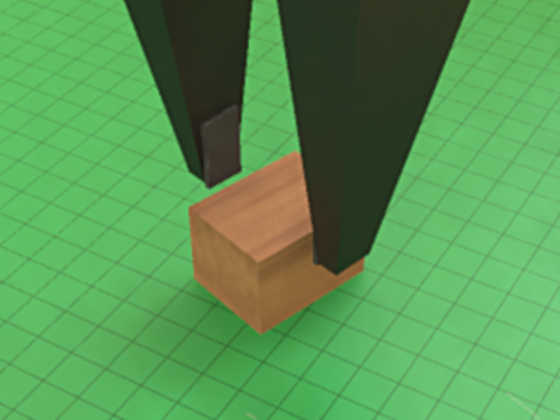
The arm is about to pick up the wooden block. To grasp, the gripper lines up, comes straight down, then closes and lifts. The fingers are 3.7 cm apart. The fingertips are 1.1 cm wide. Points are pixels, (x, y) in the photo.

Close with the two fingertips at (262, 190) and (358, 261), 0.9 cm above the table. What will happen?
It's held firmly, and lifts cleanly.
